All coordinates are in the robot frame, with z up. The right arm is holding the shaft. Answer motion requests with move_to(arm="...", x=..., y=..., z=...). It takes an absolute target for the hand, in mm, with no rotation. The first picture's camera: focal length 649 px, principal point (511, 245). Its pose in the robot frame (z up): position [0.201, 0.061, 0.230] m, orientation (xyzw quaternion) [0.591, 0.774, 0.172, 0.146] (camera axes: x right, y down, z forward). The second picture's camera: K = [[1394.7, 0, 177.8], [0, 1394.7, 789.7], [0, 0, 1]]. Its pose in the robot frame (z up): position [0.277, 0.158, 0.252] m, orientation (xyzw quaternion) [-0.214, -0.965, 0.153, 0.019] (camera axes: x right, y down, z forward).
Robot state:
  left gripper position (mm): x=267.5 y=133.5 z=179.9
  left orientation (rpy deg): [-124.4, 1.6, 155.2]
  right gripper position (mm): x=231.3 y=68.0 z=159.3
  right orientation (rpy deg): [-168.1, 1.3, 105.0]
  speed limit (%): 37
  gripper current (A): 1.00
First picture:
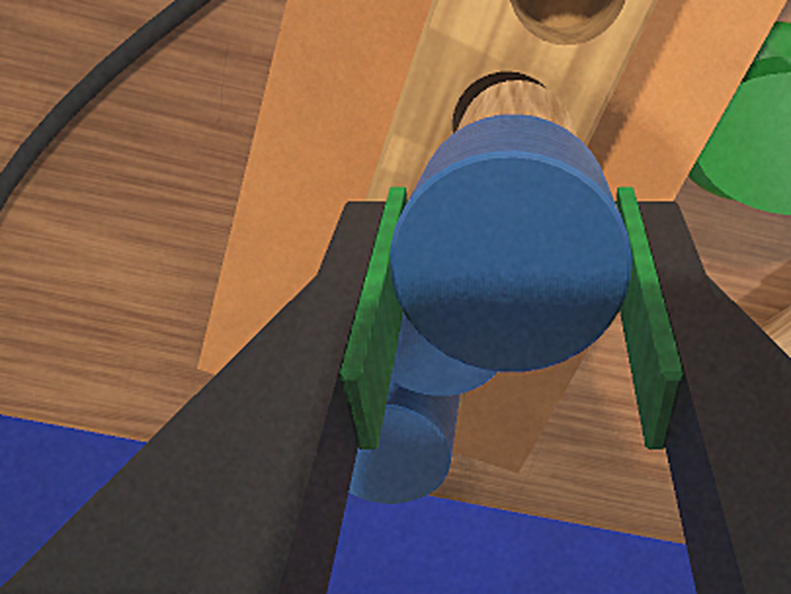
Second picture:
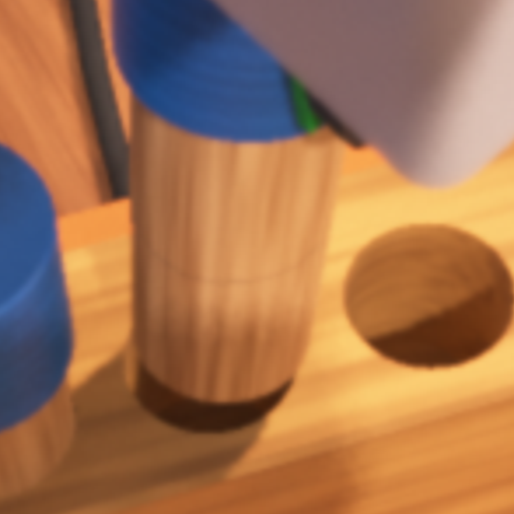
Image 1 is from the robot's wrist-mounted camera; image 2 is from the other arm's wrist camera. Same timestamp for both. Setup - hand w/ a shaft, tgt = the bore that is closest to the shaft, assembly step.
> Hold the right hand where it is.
move_to(arm="right", x=231.3, y=68.0, z=159.3)
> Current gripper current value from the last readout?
1.00 A
